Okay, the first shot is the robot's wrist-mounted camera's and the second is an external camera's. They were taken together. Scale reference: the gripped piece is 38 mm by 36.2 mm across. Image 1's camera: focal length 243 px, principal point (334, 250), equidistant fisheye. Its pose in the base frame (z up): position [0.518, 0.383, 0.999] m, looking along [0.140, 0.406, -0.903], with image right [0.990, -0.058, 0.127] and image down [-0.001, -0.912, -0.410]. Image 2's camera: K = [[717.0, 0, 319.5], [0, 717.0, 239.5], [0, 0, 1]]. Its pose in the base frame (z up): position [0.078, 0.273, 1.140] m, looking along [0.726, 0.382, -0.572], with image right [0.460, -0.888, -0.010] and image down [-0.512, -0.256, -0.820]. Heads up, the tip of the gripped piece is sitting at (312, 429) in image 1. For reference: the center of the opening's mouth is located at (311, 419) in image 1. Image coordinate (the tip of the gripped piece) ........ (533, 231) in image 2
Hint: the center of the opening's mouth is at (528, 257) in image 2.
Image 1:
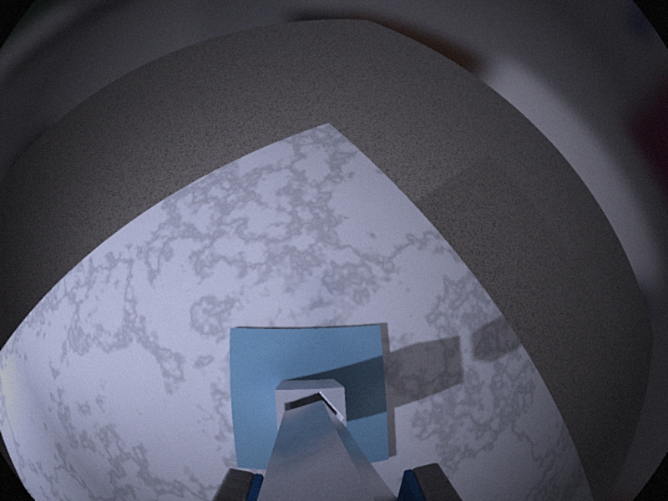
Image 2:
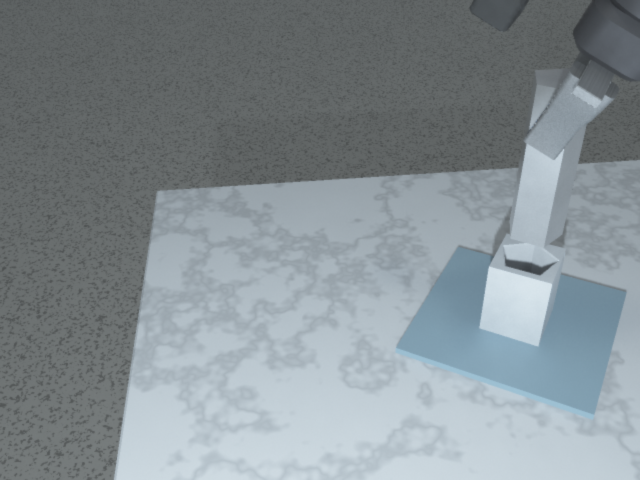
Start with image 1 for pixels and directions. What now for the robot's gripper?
It's lined up and straight, so push it straight in.
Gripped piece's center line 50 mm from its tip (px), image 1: (318, 463)
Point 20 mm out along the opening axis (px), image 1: (312, 428)
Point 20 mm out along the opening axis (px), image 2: (532, 235)
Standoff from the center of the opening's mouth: 23.1 mm
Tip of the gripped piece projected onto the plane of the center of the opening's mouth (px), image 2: (528, 257)
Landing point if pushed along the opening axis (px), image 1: (311, 419)
